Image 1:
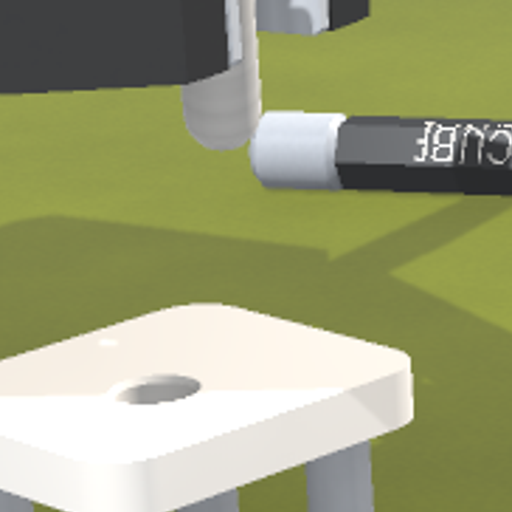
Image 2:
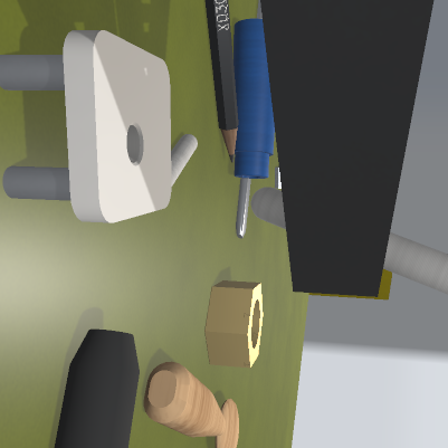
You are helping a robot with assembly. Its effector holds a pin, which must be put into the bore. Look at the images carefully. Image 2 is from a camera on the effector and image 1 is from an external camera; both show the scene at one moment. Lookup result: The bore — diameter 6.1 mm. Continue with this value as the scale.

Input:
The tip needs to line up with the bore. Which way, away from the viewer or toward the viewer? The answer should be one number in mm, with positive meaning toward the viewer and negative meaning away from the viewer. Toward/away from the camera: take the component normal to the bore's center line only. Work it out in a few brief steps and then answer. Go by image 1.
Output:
Image 1: tip at (224, 142), bore at (154, 389)
Image 2: tip at (253, 198), bore at (135, 144)
Let g be the gap along the axis, d the offset away from image 1's camera, and s the offset to the right in image 1
s ≈ 6.6 mm
In image 1 it looks 16.9 mm out along the axis: 0.95 g + 0.31 d = 16.9
In image 2 it looks 8.3 mm across the axis (down is positive): -0.77 d + 0.64 s = 8.3
Solving: g = 19.5 mm, d = -5.3 mm
So: -5.3
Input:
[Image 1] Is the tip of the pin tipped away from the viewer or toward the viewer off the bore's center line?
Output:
away
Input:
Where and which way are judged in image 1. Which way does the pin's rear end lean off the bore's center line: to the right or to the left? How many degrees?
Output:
0°
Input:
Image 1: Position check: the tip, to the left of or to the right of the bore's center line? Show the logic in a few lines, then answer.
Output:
Tip at (224, 142), bore at (154, 389)
Gap along the axis ≈ 19.5 mm
Pushed straight in, it lands at (245, 404)
Its miss has a component of 89.0 px to the right
Scale that way ≈ 13.54 px/mm
Offset = 89.0 / 13.54 = 6.6 mm
So: right
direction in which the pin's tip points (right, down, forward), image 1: [0.04, 0.72, 0.70]
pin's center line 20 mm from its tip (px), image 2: (366, 242)
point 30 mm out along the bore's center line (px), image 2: (318, 148)
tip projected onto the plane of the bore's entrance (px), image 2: (140, 194)
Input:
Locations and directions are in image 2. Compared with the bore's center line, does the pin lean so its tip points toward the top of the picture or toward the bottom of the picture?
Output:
up
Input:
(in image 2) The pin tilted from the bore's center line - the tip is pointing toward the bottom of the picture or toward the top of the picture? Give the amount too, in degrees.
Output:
up, 17°
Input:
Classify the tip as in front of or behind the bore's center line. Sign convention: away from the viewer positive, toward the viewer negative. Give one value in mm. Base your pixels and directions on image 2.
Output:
2.1
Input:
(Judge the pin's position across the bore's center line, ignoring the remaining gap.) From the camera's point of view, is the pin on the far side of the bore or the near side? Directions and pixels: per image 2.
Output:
The far side
